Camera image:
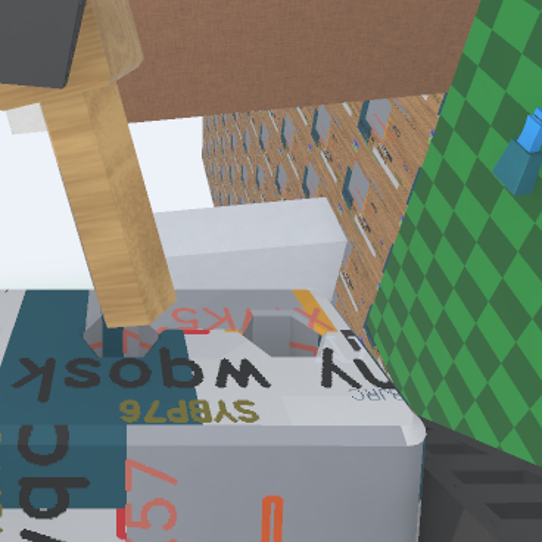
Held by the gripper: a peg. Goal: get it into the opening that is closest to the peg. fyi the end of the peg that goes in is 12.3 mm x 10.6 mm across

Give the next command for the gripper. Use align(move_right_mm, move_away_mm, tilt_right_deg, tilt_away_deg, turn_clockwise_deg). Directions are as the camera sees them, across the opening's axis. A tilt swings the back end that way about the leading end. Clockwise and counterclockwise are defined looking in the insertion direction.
align(-2.6, 7.4, 15, -1, -17)
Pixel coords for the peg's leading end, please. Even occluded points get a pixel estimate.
[137, 303]
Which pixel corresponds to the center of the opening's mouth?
[120, 331]
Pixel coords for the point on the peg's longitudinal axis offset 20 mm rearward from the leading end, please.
[100, 176]
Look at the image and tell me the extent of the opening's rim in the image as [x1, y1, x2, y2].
[83, 311, 158, 353]
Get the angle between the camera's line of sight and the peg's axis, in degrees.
61 degrees
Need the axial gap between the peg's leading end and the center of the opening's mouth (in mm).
9.2 mm
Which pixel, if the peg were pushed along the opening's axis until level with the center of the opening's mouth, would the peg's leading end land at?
[137, 361]
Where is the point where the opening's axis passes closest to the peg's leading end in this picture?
[120, 278]
